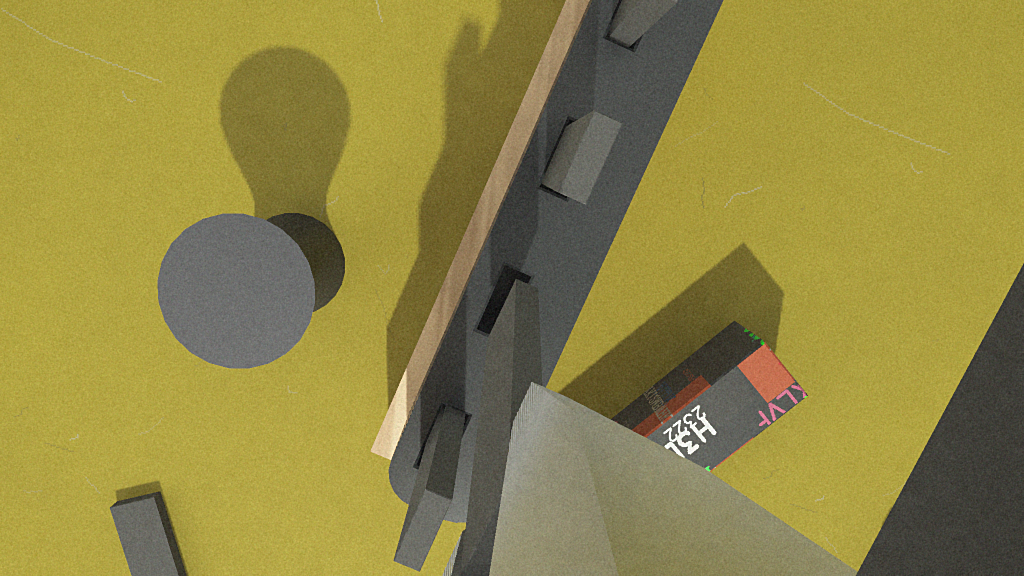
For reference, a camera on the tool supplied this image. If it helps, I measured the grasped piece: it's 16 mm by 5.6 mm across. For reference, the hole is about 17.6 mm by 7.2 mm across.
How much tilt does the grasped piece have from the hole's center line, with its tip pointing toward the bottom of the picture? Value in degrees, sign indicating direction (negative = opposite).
-10
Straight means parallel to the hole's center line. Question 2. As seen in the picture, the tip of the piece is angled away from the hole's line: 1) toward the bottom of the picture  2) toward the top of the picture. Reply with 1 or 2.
2
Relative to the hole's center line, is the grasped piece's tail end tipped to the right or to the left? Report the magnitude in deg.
1 degree left
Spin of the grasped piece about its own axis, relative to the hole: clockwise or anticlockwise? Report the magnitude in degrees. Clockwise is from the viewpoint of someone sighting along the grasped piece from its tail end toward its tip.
0 degrees
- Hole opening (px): (503, 303)
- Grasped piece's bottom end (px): (512, 313)
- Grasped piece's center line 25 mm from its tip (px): (511, 354)
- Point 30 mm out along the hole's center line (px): (503, 326)
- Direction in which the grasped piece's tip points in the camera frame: [0.02, -0.31, 0.95]
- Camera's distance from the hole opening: 21.2 cm
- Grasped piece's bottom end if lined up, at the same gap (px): (503, 313)
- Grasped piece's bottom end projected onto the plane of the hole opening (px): (512, 303)
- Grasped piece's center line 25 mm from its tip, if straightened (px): (514, 334)
